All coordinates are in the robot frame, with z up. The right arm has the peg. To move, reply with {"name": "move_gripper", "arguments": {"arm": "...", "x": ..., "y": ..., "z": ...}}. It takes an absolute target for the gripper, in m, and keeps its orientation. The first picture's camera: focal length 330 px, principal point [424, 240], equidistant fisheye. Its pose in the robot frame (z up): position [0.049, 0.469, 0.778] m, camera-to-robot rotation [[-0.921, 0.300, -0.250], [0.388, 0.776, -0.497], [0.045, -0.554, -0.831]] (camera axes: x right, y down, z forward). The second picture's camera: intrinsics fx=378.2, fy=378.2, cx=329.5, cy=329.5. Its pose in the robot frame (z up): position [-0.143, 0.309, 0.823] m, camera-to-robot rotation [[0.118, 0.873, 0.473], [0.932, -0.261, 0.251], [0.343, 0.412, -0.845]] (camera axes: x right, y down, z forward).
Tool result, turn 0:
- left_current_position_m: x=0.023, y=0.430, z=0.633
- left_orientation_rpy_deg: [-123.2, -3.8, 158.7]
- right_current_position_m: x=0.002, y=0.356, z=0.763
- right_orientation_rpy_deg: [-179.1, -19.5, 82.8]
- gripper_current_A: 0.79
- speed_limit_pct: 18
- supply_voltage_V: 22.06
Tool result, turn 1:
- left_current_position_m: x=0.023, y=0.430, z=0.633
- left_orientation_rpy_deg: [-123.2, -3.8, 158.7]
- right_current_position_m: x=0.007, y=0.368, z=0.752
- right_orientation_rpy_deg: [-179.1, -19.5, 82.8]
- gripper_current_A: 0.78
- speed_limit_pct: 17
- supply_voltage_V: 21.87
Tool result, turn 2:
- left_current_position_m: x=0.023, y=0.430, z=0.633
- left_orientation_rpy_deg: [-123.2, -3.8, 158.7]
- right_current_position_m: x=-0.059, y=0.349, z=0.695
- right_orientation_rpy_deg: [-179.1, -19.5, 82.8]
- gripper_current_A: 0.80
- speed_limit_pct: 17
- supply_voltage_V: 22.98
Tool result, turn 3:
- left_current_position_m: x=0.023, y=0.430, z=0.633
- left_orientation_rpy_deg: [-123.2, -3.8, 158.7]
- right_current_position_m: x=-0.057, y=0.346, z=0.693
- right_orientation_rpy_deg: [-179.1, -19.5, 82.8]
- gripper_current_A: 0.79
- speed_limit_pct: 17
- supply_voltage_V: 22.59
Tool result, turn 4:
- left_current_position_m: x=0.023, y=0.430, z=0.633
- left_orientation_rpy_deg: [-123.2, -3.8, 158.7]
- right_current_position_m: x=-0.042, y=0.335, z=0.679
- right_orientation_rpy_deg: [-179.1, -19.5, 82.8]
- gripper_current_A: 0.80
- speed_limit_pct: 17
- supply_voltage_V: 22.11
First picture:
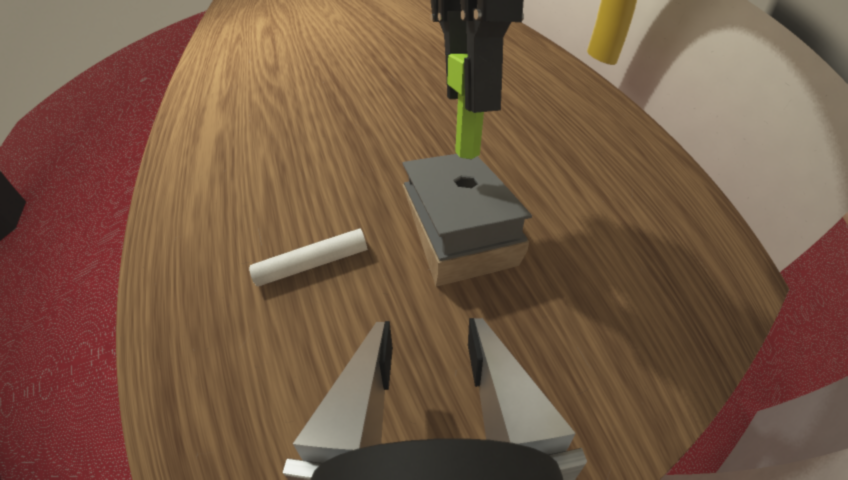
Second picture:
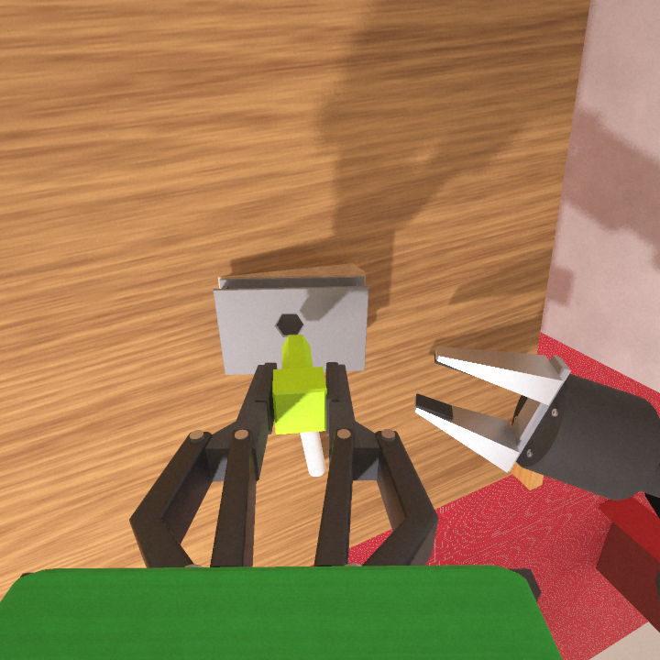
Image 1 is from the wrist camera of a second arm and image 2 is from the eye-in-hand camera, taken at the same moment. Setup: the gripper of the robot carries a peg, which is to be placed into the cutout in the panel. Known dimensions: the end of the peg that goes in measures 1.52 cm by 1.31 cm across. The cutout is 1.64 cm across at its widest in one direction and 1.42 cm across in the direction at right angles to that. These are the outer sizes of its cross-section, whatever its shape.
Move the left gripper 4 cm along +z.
{"name": "move_gripper", "arguments": {"arm": "left", "x": 0.023, "y": 0.430, "z": 0.673}}

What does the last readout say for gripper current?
0.80 A

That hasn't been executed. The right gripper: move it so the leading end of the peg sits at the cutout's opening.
{"name": "move_gripper", "arguments": {"arm": "right", "x": -0.043, "y": 0.338, "z": 0.657}}
